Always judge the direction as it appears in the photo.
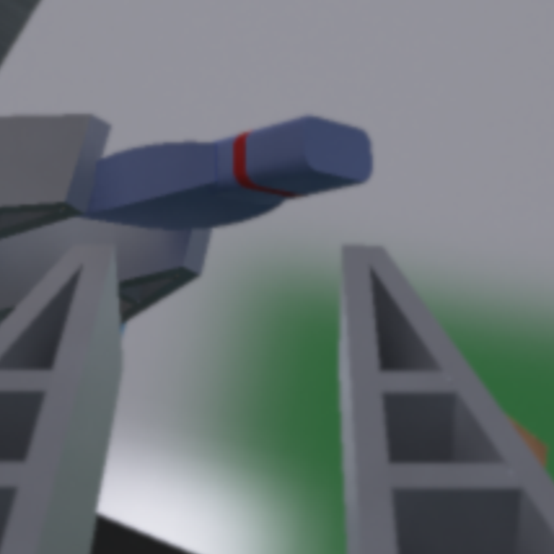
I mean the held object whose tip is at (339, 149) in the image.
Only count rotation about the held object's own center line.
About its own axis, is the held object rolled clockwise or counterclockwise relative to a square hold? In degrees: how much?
17° counterclockwise
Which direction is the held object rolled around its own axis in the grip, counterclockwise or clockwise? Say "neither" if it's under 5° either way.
counterclockwise
